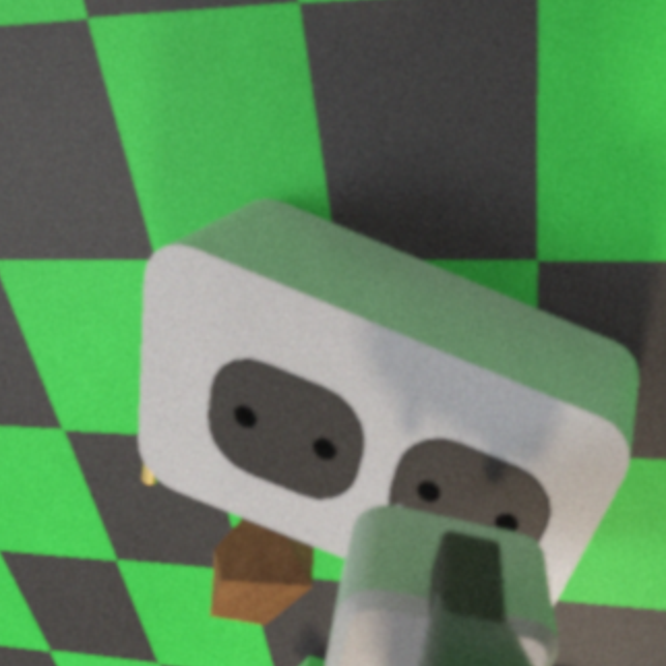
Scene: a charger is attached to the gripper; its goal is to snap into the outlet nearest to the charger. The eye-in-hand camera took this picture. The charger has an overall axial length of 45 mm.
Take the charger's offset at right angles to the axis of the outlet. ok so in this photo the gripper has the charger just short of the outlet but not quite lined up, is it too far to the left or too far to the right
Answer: too far to the left

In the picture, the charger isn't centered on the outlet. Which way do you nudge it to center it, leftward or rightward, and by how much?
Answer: Rightward, 3.7 mm

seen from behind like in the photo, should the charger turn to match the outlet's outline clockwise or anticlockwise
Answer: clockwise

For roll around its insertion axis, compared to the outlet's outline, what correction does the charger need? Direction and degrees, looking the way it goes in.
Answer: Clockwise 2.9°

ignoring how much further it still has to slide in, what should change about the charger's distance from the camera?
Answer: make it farther

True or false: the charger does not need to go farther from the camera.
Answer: False

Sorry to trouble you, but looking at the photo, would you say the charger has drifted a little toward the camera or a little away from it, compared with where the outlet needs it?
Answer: toward

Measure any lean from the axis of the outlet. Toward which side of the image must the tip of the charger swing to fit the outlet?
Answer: Right

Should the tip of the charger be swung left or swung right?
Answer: It should be swung right.
